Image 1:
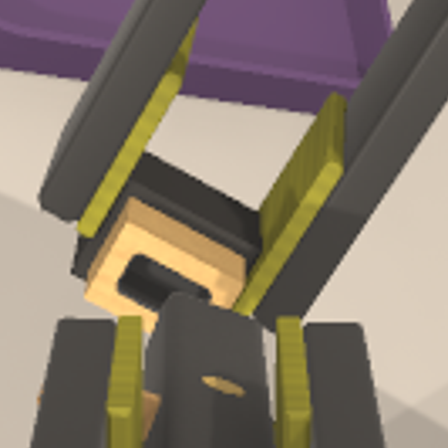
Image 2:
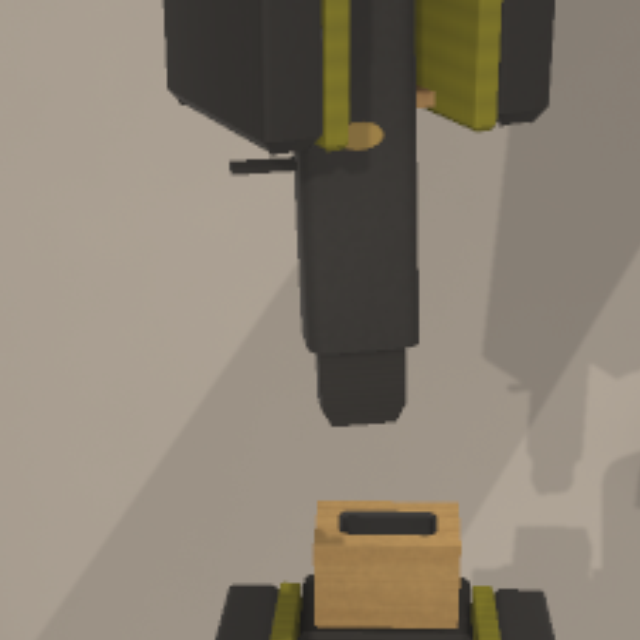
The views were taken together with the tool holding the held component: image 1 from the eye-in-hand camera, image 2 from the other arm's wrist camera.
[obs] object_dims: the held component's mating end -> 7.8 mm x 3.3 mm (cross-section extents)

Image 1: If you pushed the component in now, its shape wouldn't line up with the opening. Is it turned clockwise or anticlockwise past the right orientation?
It's turned anticlockwise past it.
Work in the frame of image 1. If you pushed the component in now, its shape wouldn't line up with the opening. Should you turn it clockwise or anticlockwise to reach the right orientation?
Turn it clockwise.
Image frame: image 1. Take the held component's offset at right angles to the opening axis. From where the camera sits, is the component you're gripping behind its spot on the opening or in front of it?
In front
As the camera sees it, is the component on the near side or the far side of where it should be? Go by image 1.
the near side
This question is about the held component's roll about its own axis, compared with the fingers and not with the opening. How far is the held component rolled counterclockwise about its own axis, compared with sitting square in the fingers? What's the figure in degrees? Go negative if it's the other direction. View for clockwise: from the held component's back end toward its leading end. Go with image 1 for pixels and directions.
-20
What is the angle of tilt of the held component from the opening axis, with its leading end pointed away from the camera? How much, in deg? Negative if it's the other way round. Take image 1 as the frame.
-2
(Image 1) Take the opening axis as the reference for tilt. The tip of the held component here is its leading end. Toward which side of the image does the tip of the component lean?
Left
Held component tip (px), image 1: (201, 312)
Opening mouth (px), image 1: (163, 291)
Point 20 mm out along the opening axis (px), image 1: (158, 361)
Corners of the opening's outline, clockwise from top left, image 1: (136, 254), (211, 293), (190, 328), (116, 289)
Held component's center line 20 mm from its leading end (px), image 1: (205, 396)
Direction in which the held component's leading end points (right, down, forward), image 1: [0.01, -0.39, 0.92]
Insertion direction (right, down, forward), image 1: [0.04, -0.36, 0.93]
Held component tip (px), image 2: (362, 419)
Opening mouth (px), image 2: (387, 522)
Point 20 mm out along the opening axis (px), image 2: (391, 324)
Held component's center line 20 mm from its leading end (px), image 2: (355, 200)
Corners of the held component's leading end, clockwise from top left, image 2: (328, 417), (392, 411), (396, 422), (332, 427)
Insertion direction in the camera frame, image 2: [0.00, 0.86, 0.51]
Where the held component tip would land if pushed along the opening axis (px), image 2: (361, 540)
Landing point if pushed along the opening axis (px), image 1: (202, 271)
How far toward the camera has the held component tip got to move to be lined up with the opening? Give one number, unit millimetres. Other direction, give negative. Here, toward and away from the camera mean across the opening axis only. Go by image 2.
-4
